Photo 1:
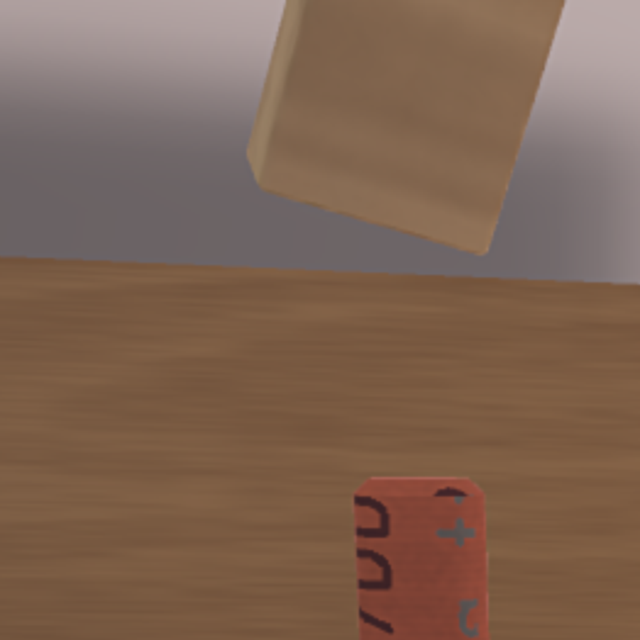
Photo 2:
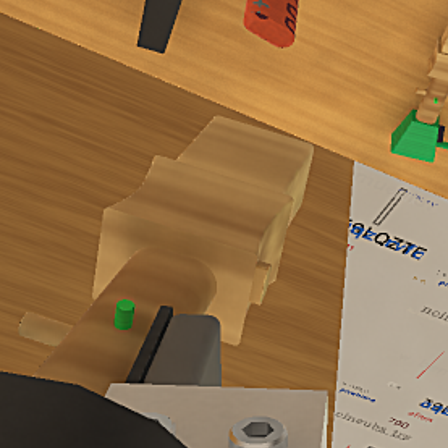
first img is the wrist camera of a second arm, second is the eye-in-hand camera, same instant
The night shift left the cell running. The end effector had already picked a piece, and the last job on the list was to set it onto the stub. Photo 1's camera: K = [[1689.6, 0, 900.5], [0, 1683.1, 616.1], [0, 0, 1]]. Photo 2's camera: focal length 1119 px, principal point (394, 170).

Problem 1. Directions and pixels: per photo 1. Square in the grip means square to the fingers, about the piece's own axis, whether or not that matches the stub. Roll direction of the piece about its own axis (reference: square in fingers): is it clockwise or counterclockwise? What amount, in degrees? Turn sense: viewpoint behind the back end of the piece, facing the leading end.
Clockwise, 12°
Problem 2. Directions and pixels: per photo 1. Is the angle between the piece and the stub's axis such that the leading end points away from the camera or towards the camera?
Away
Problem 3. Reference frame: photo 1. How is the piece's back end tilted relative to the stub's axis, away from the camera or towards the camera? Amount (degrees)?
Towards, 15°
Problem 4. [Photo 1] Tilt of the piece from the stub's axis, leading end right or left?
Left
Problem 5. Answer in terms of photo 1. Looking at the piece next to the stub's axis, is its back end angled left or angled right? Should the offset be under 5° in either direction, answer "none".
Right
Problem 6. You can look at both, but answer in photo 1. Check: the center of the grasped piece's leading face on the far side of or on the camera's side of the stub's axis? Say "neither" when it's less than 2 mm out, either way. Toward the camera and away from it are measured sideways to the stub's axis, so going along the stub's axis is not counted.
Far side
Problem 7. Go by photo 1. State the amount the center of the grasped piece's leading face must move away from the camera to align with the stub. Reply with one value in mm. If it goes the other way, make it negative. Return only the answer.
-8.7
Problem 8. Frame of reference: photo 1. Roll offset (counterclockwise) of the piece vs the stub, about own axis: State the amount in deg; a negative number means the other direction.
27
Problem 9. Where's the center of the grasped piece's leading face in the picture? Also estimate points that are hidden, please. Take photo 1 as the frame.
(365, 206)
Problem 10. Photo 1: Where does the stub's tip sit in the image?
(418, 478)
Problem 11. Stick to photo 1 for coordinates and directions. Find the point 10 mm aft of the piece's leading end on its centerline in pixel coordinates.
(405, 66)
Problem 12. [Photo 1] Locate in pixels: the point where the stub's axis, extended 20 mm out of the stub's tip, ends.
(407, 172)
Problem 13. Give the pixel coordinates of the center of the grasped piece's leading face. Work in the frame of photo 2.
(258, 160)
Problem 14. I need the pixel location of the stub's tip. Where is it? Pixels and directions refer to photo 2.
(268, 34)
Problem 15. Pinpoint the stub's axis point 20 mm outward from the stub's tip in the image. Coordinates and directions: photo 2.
(256, 123)
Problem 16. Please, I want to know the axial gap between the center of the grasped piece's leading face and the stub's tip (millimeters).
18.4 mm
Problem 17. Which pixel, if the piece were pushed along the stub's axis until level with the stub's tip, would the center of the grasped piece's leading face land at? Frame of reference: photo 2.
(269, 79)
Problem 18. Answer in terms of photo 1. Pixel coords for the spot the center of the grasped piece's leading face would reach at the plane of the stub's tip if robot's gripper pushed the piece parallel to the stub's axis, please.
(376, 469)
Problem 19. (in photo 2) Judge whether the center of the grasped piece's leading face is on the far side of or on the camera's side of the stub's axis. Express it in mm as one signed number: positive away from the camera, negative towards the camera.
9.0
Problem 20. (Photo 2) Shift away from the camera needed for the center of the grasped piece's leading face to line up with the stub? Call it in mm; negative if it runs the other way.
-9.0
